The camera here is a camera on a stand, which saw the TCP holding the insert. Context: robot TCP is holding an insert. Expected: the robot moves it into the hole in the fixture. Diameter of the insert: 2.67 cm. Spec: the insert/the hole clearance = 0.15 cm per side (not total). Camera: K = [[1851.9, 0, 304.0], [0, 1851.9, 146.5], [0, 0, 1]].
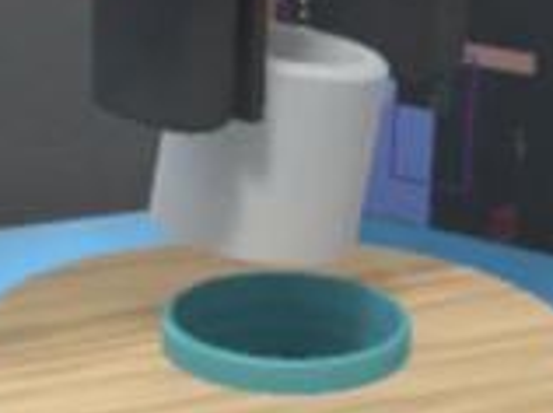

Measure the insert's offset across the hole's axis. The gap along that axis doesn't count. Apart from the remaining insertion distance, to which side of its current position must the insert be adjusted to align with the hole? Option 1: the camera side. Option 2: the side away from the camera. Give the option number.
1

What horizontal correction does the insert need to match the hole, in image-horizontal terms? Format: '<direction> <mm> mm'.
right 5 mm

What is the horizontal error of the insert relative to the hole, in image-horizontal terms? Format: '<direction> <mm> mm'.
left 5 mm

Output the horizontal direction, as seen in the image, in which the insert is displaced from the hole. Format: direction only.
left

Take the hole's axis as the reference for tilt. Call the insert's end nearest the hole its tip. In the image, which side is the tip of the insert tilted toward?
Left

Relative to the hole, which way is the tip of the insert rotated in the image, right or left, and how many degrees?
Left, 8 degrees

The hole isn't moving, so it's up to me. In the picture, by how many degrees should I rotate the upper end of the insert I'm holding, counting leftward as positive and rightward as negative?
8°

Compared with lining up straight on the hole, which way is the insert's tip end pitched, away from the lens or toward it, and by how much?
Toward the lens, 2°

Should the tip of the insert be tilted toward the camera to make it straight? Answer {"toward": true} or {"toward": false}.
{"toward": false}
